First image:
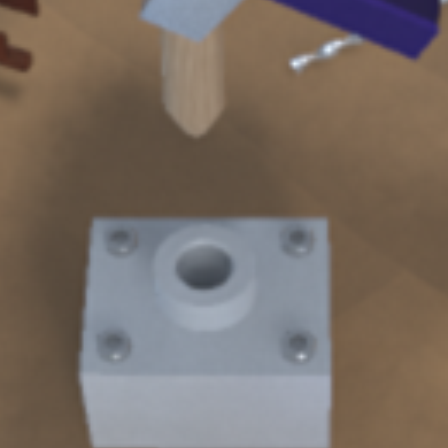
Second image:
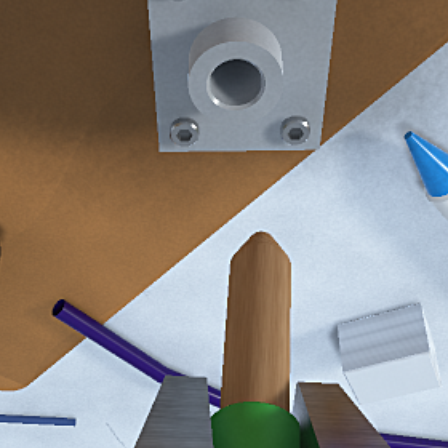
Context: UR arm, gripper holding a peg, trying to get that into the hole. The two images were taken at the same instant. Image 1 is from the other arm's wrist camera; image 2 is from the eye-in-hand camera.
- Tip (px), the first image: (196, 127)
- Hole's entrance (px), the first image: (204, 265)
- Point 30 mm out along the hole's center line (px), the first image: (196, 154)
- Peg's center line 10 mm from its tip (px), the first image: (194, 80)
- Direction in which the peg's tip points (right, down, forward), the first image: [-0.02, 0.77, 0.63]
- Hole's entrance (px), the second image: (235, 85)
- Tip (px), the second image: (261, 240)
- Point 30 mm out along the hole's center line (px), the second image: (239, 196)
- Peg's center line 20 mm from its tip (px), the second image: (257, 339)
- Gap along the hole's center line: 40.6 mm
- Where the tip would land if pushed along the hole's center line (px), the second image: (253, 82)
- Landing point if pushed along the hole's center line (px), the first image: (206, 280)

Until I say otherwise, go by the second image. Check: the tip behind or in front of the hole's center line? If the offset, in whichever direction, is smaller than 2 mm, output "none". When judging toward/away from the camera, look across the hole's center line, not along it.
none

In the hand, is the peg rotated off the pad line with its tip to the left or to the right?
Right

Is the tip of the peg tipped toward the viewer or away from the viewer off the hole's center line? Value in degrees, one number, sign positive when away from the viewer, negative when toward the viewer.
1

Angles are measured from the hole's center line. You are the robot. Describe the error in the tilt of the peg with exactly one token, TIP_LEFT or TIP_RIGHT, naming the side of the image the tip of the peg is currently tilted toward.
TIP_RIGHT

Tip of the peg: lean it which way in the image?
Left

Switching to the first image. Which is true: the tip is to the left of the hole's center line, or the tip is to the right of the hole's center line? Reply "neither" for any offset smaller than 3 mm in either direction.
neither
